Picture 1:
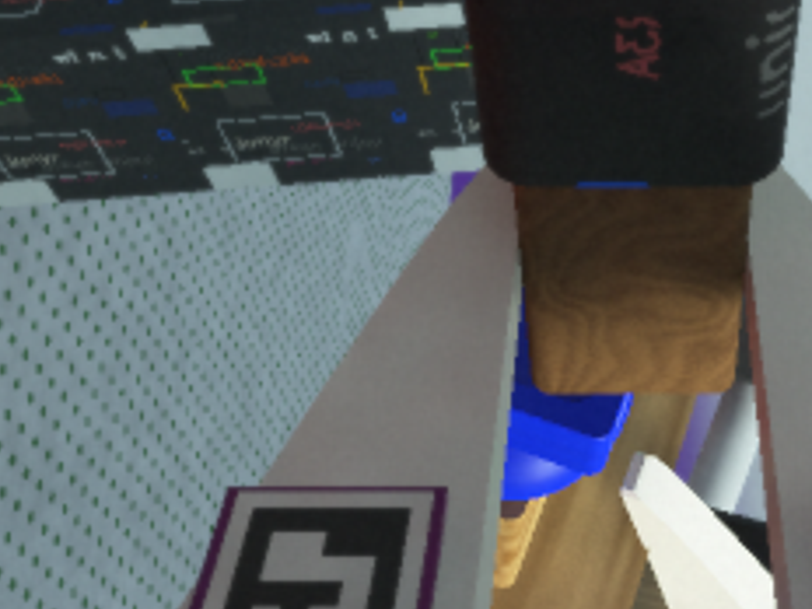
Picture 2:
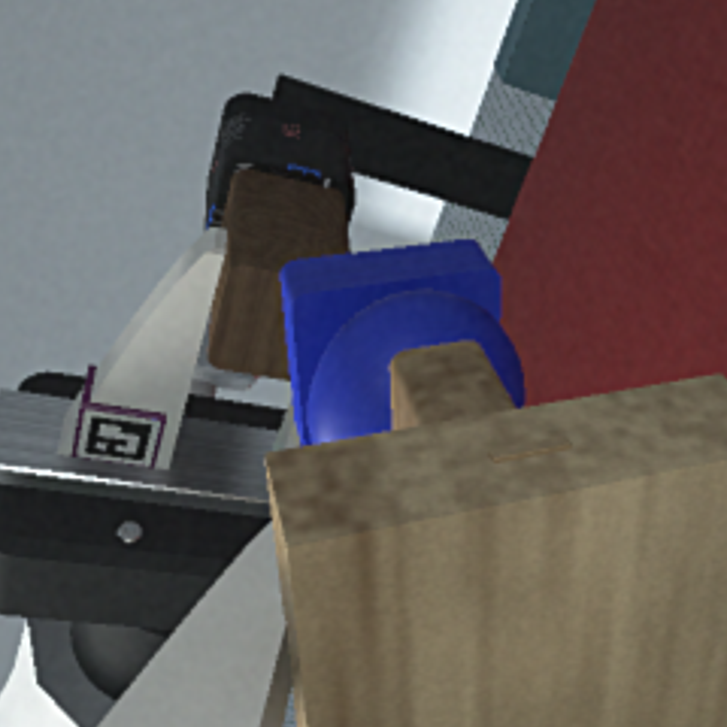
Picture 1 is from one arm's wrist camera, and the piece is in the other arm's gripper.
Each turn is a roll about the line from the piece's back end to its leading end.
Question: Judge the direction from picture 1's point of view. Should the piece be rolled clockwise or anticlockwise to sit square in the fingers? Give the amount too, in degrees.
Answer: clockwise, 2°
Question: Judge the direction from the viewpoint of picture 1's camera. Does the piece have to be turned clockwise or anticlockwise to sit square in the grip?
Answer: clockwise
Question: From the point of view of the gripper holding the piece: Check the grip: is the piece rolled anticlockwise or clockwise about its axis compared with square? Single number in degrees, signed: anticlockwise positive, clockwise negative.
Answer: -2
